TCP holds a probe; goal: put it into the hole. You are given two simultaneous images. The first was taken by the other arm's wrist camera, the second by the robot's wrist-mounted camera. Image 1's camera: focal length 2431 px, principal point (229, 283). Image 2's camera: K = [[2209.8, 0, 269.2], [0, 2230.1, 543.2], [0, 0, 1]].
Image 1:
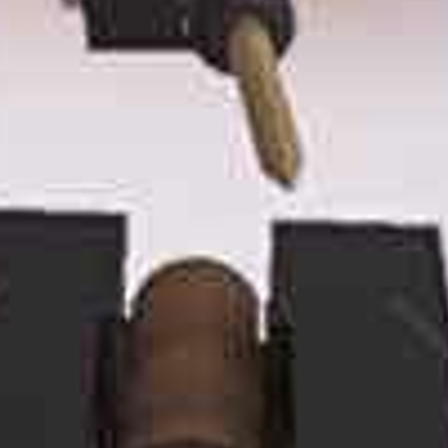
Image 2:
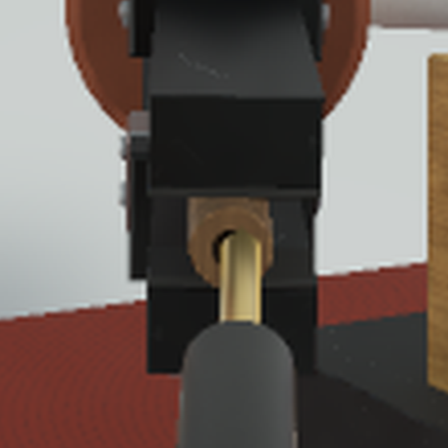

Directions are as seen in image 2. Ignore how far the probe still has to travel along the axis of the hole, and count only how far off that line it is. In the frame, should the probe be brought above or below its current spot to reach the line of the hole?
Below
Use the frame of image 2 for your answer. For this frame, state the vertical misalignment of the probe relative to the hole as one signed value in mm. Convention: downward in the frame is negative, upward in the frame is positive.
+7.6 mm
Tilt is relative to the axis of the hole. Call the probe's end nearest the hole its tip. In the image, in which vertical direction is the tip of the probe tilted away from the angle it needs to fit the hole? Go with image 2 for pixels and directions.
Up
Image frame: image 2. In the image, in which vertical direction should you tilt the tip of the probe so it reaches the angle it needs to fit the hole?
Down
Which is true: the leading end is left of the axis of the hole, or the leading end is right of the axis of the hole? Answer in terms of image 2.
Right
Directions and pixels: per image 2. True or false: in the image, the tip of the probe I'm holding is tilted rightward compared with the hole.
True
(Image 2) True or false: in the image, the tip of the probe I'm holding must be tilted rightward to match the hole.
False
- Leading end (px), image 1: (291, 192)
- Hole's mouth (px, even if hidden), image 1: (196, 311)
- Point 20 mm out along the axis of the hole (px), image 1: (200, 197)
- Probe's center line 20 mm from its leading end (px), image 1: (264, 101)
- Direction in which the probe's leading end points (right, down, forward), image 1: [0.10, 0.45, -0.89]
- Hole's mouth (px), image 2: (231, 249)
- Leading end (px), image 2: (241, 230)
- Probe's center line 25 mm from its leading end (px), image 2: (239, 316)
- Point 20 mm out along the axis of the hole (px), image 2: (234, 295)
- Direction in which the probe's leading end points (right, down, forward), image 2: [0.00, -0.48, 0.88]
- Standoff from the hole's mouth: 20.4 mm
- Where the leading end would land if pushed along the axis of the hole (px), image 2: (238, 188)
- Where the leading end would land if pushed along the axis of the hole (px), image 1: (295, 308)
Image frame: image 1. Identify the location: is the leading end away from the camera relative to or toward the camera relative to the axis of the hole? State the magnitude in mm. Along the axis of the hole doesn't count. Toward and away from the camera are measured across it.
0.3 mm toward
